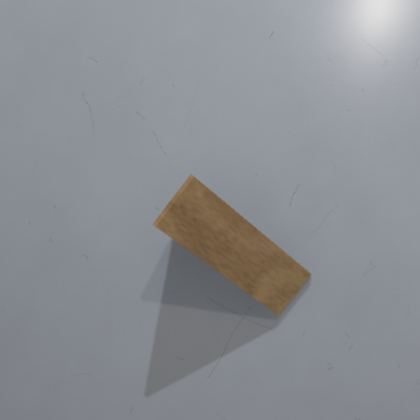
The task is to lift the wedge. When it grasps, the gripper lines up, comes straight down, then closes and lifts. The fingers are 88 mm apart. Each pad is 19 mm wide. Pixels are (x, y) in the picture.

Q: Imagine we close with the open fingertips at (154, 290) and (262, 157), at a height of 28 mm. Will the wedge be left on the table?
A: No
